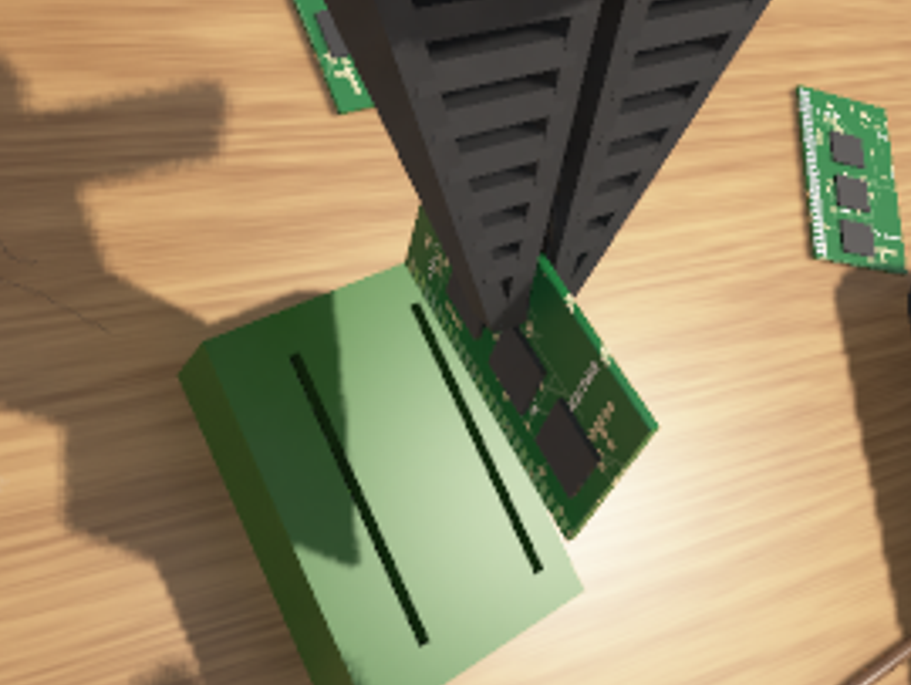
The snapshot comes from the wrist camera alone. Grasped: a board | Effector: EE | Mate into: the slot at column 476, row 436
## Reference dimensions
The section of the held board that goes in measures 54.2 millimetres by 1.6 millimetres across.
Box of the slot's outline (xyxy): [409, 302, 543, 574]
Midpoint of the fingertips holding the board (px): x=521, y=308
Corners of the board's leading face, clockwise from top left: x=405, y=267, x=414, y=265, x=572, y=534, x=563, y=538
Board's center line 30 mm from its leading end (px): x=531, y=279
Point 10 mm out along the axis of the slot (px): x=499, y=428
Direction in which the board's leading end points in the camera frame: [-0.21, 0.60, 0.77]

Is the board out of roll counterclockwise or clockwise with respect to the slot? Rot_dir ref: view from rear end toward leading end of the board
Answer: Clockwise

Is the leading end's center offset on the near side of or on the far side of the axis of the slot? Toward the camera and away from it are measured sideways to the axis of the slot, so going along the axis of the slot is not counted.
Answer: Near side

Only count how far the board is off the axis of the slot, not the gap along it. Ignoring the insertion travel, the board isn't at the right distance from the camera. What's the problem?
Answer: It's too close to the camera.

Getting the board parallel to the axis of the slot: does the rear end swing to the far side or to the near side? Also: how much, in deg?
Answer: Far side, 3 deg

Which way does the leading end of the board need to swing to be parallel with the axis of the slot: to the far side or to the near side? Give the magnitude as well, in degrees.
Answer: Near side, 3 deg

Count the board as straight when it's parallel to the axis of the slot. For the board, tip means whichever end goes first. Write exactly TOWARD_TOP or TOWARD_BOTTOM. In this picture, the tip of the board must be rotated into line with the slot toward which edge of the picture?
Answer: TOWARD_TOP

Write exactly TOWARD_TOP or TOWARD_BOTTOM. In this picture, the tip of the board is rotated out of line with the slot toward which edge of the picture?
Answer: TOWARD_BOTTOM

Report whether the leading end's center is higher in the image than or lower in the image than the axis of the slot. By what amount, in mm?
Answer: Higher, 6.9 mm

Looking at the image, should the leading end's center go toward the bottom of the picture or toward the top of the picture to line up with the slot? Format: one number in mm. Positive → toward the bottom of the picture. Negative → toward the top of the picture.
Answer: +6.9
